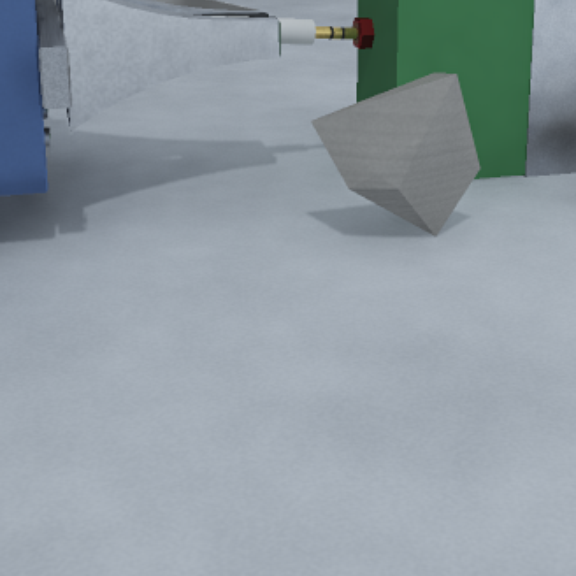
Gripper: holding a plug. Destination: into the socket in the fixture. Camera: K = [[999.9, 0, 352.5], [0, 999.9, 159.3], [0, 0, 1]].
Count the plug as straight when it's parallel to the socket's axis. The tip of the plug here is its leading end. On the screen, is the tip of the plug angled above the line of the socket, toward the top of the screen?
No
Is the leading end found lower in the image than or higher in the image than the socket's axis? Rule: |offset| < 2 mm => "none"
none
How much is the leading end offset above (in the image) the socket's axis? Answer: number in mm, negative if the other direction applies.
-0.1
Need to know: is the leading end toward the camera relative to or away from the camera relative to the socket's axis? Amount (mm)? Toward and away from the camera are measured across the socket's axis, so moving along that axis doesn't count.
1.5 mm toward
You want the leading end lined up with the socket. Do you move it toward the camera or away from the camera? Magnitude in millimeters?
1.5 mm away
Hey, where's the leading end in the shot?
[356, 33]
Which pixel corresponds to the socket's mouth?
[355, 33]
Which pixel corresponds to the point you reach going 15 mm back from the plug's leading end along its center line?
[307, 32]
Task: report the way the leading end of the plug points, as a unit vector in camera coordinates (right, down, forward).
[0.92, -0.02, 0.39]
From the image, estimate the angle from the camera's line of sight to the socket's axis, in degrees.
72
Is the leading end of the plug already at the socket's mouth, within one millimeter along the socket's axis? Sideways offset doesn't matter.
yes
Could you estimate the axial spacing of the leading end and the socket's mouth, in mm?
0.3
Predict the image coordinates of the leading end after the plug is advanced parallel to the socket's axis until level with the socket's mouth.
[357, 33]
